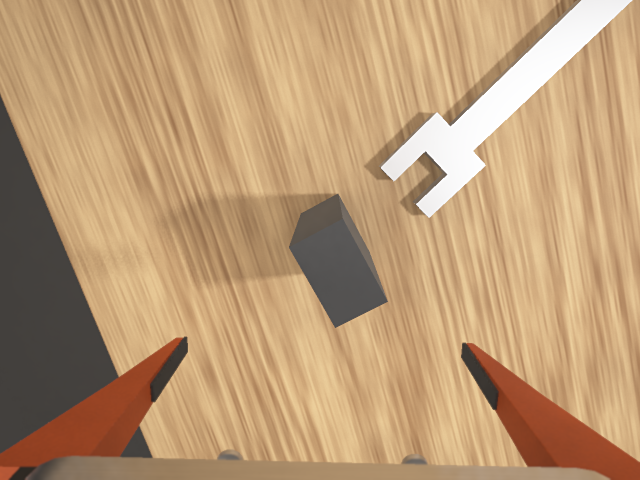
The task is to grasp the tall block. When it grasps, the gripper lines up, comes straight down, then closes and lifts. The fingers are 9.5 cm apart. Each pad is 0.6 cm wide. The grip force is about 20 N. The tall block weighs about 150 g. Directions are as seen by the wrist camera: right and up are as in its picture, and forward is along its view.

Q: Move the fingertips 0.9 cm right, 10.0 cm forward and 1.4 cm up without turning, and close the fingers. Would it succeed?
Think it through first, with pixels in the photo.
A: Open fingertips: [255, 279] and [422, 283]
Their height above the table: 8.4 cm
Way in: clear.
The fingers overlap it by 2.2 cm from their tips.
Width at the pads: 3.8 cm
Once gripped, the pads press on it about 20° from head-on.
Weight: about 150 g
Center of mass: [336, 250], 1.2 cm horizontally from the middle of where it's gripped
The pads can hold that.
Answer: Yes.

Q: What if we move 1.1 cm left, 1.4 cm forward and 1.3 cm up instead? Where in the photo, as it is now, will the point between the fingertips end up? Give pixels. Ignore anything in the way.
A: [295, 304]

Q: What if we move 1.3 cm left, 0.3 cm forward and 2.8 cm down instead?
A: [288, 424]

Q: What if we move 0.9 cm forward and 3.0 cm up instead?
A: [323, 259]

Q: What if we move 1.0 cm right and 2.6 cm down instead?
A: [351, 421]
